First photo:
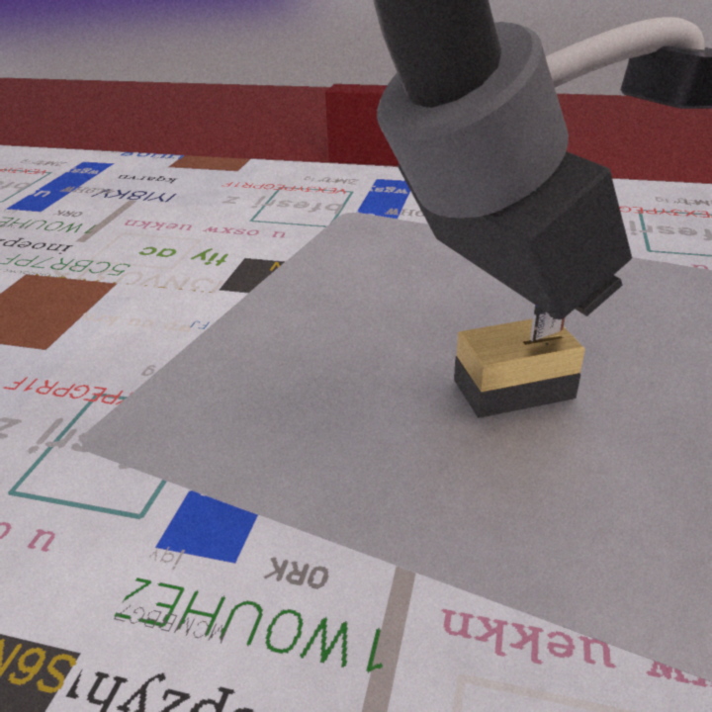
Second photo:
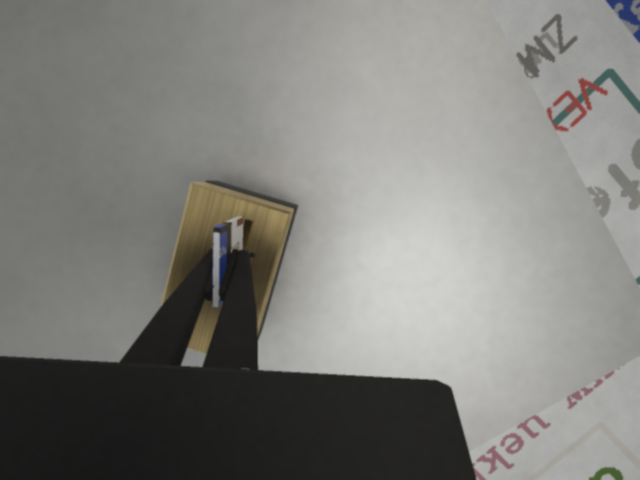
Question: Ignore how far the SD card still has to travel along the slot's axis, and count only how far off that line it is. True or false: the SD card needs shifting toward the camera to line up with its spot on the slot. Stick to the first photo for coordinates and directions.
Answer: True
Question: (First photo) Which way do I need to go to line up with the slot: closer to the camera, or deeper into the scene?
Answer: Closer to the camera.
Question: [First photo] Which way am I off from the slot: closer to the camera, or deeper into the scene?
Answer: Deeper into the scene.
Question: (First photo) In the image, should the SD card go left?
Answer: Yes
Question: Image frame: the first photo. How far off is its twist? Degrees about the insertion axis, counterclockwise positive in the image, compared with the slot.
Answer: +13
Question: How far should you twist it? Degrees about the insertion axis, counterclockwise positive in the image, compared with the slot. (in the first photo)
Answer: -13
